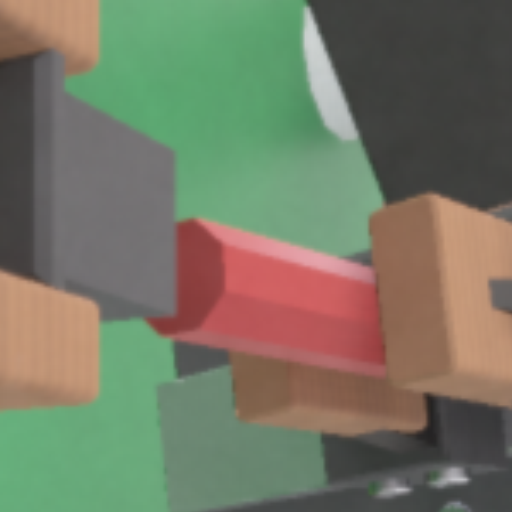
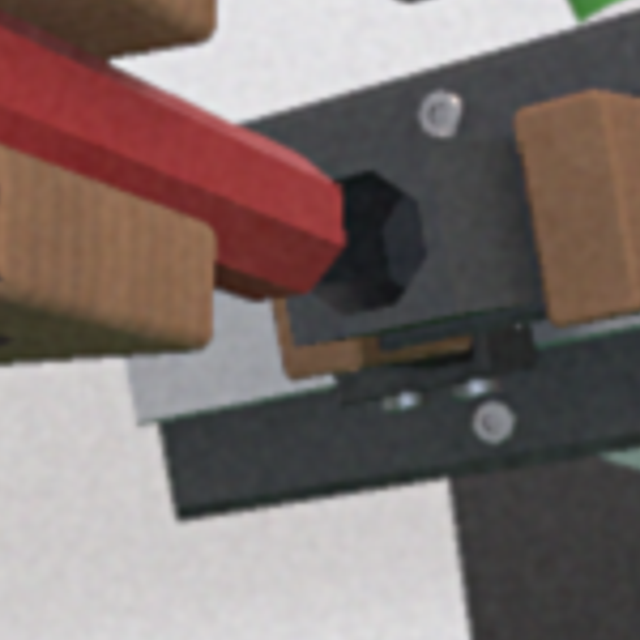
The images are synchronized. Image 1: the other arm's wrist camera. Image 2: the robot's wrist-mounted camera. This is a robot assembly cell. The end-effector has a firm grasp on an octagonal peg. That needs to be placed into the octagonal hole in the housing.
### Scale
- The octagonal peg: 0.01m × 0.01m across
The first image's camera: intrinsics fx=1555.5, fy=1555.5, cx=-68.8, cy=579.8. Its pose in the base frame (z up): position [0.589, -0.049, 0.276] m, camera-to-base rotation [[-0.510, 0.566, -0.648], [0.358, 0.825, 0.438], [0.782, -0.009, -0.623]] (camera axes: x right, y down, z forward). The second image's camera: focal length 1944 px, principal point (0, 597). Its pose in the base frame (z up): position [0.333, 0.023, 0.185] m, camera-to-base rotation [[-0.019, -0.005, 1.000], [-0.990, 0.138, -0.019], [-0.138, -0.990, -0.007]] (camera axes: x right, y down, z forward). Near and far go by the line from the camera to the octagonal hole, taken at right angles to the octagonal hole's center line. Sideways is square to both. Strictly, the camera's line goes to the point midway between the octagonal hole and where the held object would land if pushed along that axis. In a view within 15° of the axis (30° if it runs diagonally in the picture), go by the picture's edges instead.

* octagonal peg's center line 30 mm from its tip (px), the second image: (53, 139)
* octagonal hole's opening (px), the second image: (357, 244)
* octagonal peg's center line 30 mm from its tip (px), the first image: (347, 317)
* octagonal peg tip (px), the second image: (276, 229)
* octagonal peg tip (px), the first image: (177, 277)
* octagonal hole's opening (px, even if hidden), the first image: (101, 242)
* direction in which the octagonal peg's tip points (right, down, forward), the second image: [0.55, 0.02, 0.83]

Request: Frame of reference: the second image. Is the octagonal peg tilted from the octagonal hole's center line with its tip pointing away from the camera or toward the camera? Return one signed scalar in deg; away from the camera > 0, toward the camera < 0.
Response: -2.0
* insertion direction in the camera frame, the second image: [0.53, -0.17, 0.83]
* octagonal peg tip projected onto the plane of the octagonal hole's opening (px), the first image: (117, 254)

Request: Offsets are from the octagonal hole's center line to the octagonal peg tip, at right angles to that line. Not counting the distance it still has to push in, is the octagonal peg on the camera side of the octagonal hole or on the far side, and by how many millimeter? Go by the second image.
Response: On the far side, 1 mm.

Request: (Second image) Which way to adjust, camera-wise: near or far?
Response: Near.
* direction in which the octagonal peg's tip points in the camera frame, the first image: [-0.70, 0.00, -0.72]
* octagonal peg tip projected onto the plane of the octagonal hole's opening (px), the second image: (340, 228)

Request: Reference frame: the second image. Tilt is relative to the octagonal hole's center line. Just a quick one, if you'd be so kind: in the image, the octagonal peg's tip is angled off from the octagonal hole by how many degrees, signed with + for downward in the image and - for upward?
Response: +10.5°
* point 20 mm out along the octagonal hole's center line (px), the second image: (246, 248)

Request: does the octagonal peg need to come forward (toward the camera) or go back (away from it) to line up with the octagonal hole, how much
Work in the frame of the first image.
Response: back, 2 mm

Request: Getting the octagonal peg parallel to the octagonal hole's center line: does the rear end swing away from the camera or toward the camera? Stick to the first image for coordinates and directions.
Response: away
